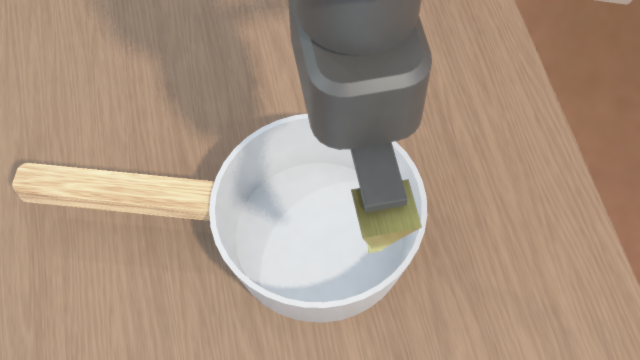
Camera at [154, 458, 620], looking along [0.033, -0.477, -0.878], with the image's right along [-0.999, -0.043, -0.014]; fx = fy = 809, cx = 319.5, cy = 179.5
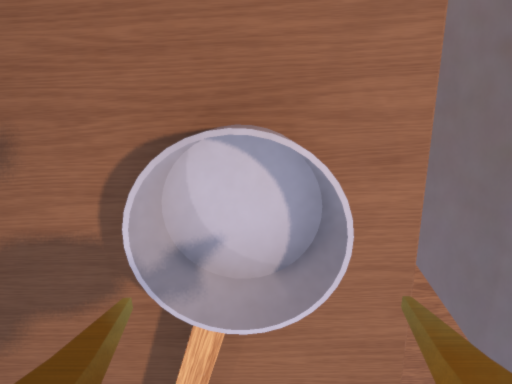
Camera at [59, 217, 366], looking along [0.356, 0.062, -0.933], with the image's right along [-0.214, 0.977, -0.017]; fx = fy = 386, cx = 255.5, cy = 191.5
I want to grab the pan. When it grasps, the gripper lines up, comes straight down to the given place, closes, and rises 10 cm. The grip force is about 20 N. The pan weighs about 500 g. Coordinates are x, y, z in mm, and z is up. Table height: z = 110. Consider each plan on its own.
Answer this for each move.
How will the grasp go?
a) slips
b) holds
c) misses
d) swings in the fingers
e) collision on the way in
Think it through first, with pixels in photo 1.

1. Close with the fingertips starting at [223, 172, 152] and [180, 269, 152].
Open fingertips: [246, 136] and [301, 271]
Their height above the table: 42 mm
Way in: clear.
The fingers overlap it by 10 mm from their tips.
Width at the pads: 9 mm
Once gripped, the pads press on it about 25° from head-on.
Weight: about 500 g
Center of mass: [304, 224], 60 mm horizontally from the middle of where it's gripped
That's more twist than the pads can resist.
Answer: d

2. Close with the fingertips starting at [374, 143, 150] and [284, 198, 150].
Open fingertips: [36, 96] and [152, 168]
Their height above the table: 40 mm
Way in: clear.
Between the pads: nothing. They close 8 mm to the side of it.
Answer: c
